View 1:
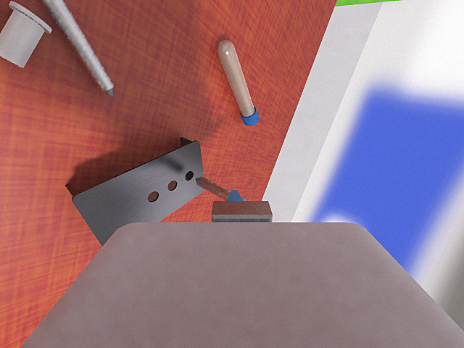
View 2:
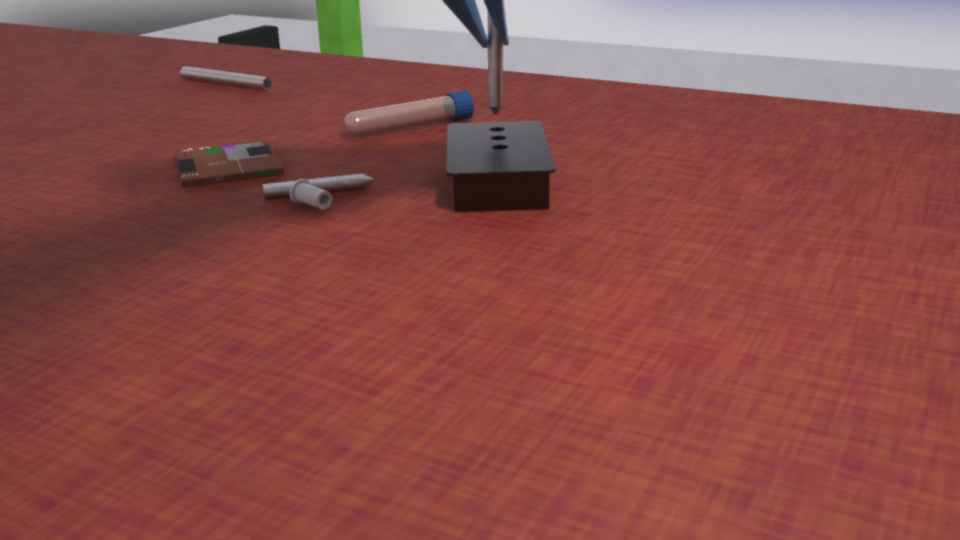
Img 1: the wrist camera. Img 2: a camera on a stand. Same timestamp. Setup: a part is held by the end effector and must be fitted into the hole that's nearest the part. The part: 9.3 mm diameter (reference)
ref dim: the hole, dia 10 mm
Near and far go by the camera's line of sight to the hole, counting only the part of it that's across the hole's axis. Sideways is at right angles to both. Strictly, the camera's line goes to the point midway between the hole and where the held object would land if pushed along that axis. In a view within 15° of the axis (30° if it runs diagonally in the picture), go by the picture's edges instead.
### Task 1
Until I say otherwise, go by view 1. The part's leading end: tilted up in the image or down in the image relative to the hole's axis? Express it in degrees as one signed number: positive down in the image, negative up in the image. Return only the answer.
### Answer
1

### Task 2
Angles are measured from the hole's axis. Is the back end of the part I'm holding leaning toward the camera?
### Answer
No.

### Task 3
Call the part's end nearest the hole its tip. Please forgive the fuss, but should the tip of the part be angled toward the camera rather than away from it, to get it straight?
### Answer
No

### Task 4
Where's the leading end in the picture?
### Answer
(196, 178)

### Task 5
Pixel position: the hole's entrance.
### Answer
(189, 175)

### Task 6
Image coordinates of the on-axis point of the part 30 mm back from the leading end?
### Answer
(220, 191)

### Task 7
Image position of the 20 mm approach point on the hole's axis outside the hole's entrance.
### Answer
(203, 184)

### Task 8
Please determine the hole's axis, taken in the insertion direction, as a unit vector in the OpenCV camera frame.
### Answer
[-0.76, -0.36, 0.54]

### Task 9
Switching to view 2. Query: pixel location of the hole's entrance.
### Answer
(497, 129)

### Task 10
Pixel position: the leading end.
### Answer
(495, 114)

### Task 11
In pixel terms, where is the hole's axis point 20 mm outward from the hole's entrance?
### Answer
(496, 98)

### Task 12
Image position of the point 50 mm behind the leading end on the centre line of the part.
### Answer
(495, 33)

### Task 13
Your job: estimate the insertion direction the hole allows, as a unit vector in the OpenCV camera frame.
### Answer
[0.02, 0.91, 0.40]

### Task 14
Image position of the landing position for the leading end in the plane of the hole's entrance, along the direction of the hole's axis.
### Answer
(495, 129)

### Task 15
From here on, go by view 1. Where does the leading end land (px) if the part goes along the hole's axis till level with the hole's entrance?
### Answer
(189, 175)
